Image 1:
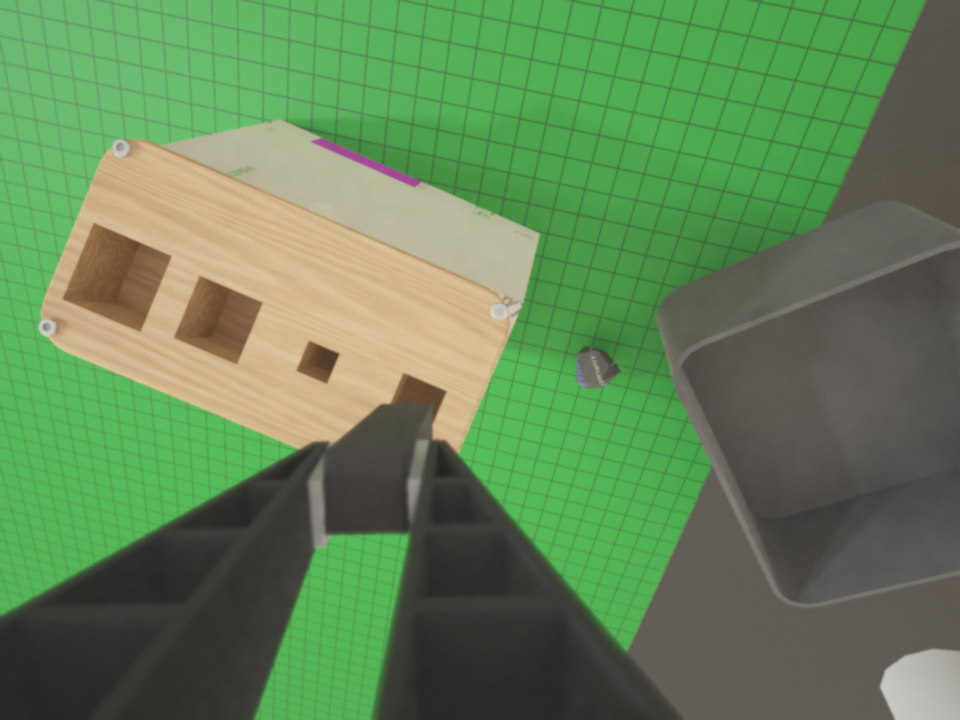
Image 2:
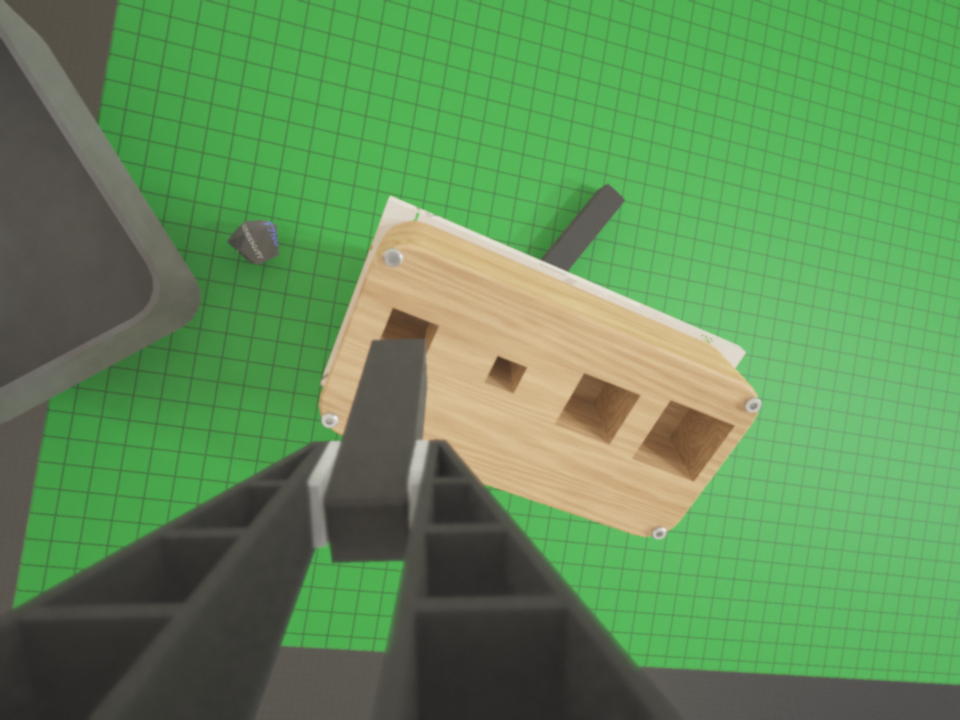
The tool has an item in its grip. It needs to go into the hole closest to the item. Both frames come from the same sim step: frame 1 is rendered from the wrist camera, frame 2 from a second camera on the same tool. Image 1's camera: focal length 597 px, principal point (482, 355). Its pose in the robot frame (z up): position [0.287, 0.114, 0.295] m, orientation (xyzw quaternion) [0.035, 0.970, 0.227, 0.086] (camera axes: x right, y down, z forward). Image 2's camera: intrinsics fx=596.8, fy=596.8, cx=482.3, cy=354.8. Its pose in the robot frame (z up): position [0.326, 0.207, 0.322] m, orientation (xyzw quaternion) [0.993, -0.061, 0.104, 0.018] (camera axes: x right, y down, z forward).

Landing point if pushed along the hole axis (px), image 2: (408, 325)
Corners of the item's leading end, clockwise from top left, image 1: (384, 406), (429, 405), (430, 450), (385, 450)
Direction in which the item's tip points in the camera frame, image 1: [-0.02, -0.05, 1.00]

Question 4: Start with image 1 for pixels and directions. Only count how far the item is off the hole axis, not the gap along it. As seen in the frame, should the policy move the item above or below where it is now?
Above

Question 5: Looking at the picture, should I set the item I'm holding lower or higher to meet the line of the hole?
higher
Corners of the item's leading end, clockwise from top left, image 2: (375, 341), (422, 340), (424, 381), (379, 382)
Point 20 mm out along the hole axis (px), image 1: (410, 412)
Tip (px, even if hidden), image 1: (407, 428)
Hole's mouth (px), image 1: (416, 403)

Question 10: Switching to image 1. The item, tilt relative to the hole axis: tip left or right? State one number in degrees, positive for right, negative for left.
1
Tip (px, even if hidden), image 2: (400, 361)
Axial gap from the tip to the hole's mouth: 24 mm
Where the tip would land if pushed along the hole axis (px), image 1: (415, 415)
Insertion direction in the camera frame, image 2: [-0.03, -0.44, 0.90]
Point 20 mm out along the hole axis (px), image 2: (401, 367)
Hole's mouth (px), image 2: (407, 337)

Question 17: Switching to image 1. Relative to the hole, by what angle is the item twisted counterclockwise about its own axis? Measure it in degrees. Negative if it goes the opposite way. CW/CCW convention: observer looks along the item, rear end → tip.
24

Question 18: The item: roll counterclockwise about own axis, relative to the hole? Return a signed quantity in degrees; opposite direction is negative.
24
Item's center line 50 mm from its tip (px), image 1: (379, 472)
